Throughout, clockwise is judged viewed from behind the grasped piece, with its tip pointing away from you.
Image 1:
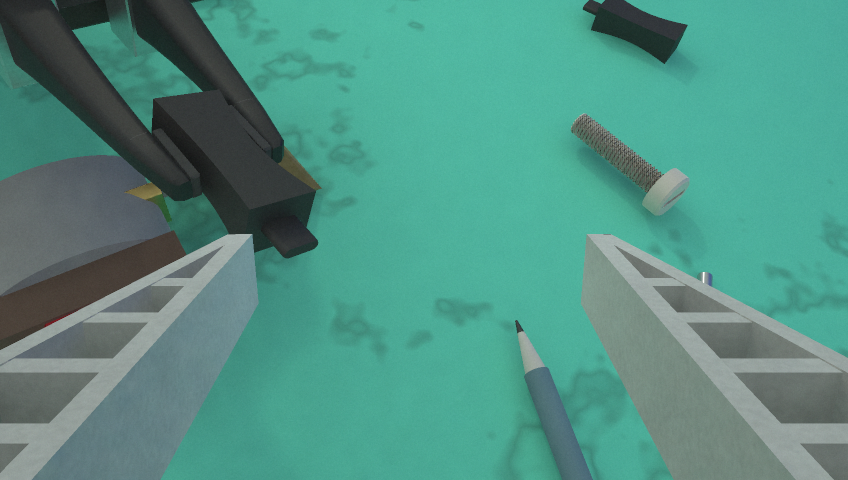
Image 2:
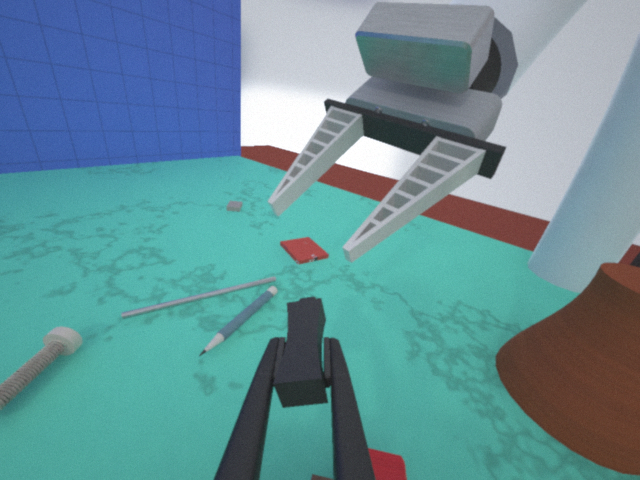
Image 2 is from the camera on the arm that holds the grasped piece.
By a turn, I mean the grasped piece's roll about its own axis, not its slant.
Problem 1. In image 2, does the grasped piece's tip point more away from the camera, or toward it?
away

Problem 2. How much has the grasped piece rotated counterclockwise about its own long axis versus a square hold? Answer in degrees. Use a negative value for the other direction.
11

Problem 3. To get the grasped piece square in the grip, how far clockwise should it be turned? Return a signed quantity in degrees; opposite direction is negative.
11
